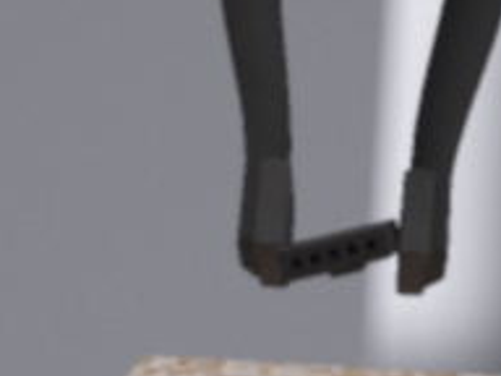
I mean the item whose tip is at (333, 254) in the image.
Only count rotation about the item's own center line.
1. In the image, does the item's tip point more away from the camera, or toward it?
Toward
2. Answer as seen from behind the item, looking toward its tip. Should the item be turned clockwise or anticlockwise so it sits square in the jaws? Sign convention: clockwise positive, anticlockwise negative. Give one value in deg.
-17.1
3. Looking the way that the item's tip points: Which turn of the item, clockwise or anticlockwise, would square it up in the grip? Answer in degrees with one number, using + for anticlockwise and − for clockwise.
17.1
